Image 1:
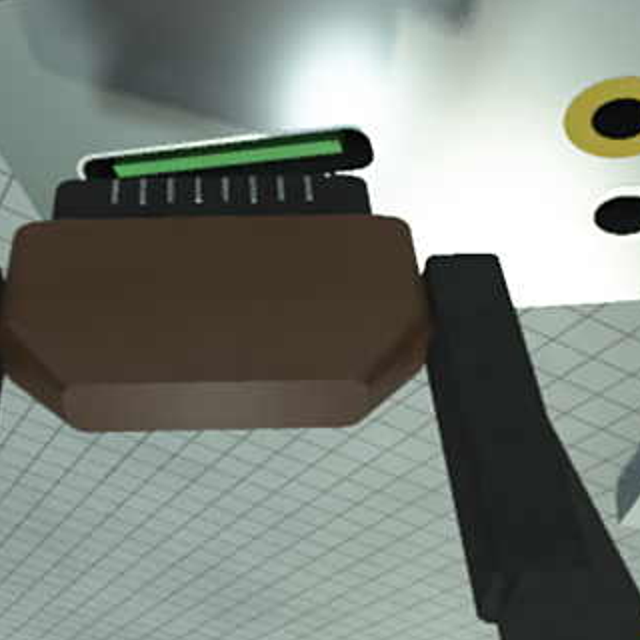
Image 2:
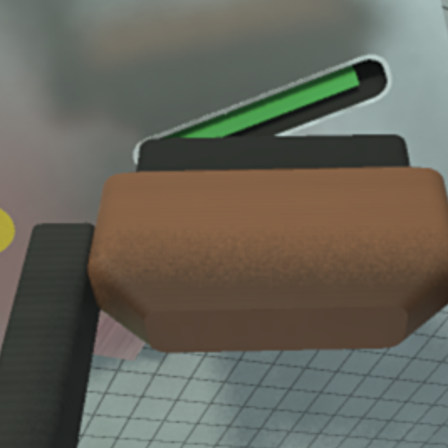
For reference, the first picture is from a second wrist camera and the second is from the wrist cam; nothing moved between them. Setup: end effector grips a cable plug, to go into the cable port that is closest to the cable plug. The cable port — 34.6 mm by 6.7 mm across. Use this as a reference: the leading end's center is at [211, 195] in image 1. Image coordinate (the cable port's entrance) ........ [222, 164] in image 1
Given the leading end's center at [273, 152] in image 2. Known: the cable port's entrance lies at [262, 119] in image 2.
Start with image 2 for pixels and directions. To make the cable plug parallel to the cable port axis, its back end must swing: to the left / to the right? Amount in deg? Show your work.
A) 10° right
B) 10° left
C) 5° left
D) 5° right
Leading end at [273, 152]
20 mm back along its center line: [275, 277]
If it were straight, that would be at [306, 268]
The difference has a component of 32.7 px to the left
At about 9.06 px/mm, that's 32.7 / 9.06 = 3.6 mm
Its back end leans asin(3.6 / 20) = 10° that way, so its leading end points to the right
So: A
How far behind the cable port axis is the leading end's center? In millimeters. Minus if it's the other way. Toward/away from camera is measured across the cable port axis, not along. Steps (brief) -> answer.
Image 2: leading end at [273, 152], cable port at [262, 119]
Image 1: leading end at [211, 195], cable port at [222, 164]
Let g be the gap along the axis, d the offset away from image 2's camera, and s the offset to the right in image 2
s ≈ 0.1 mm
In image 2 it looks 4.4 mm out along the axis: 0.64 g + 0.77 d = 4.4
In image 1 it looks 3.5 mm out along the axis: 0.73 g - 0.65 d + 0.24 s = 3.5
Solving: g = 5.7 mm, d = 1.0 mm
So: +1.0
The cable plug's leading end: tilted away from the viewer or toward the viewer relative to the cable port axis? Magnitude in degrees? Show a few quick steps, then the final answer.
If it were straight, the cable plug would be seen about 42° from end-on
It's seen about 44° from end-on
Its back end leans 44 - 42 = 2° away from the viewer, so its leading end points toward the viewer
So: 2° toward
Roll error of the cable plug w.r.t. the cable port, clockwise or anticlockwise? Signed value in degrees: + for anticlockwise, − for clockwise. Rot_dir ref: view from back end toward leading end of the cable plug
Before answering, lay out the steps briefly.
Across its leading end, its midline runs from [140, 154] to [405, 149]
Matched to the cable port, that would run from [151, 181] to [403, 120]
So it's rolled about 17° clockwise
So: -17
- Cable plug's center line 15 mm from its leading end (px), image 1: [213, 302]
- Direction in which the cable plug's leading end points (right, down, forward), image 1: [-0.02, -0.69, 0.72]
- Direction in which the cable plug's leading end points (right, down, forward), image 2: [-0.02, -0.69, 0.72]
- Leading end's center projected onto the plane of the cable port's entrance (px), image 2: [265, 124]
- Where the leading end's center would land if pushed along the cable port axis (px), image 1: [220, 158]
